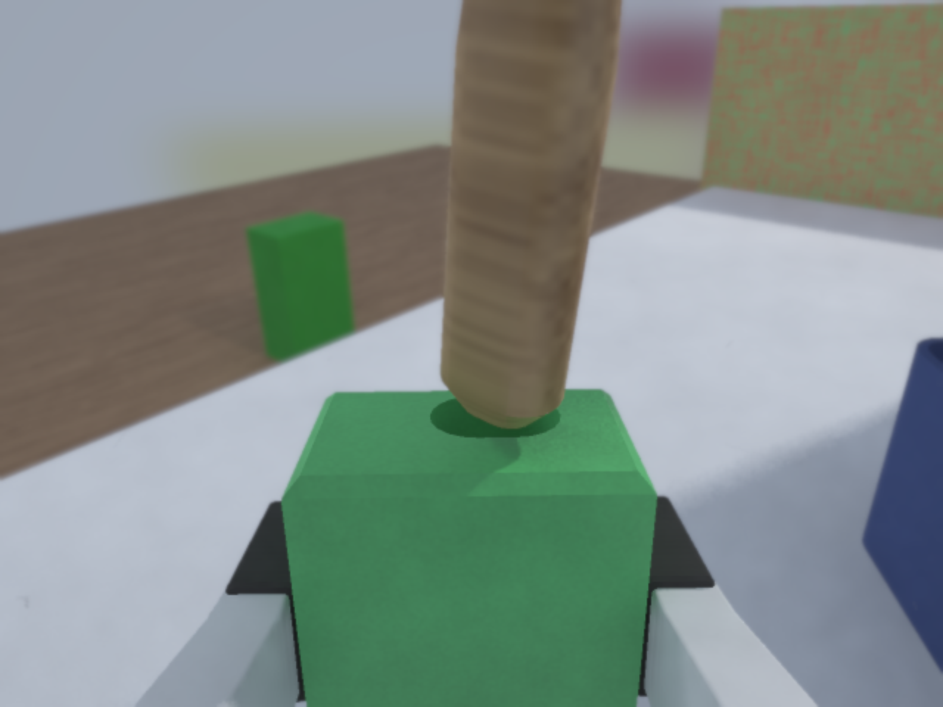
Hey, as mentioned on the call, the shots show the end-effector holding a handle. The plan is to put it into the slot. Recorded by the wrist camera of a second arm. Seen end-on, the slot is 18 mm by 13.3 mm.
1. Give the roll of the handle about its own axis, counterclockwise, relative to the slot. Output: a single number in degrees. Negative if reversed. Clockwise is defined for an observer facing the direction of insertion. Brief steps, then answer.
Across its leading end, its midline runs from (467,393) to (531,422)
Matched to the slot, that would run from (460,405) to (536,409)
So it's rolled about 35° clockwise
Answer: -35

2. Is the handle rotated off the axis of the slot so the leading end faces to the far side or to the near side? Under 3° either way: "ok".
far side

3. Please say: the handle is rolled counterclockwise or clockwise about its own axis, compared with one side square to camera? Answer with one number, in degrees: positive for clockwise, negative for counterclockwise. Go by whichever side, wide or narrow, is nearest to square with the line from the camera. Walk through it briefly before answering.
Across its leading end, its midline runs from (467,393) to (531,422)
Square to the camera, that would run from (461,403) to (536,411)
So it's rolled about 29° clockwise
Answer: 29

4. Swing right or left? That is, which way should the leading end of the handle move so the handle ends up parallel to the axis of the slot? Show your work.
Leading end at (498,407)
30 mm back along its center line: (522,182)
If it were straight, that would be at (499,169)
The difference has a component of 21.6 px right
At about 9.04 px/mm, that's 21.6 / 9.04 = 2.4 mm
Its tail end leans asin(2.4 / 30) = 5° that way, so its leading end points left
Answer: right

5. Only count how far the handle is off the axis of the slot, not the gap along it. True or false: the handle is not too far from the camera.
True

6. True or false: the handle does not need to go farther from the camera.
False
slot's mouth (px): (495,415)
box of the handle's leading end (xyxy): [462, 387, 534, 428]
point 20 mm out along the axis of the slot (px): (495,273)
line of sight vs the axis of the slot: 64°
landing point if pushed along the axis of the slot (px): (498,431)
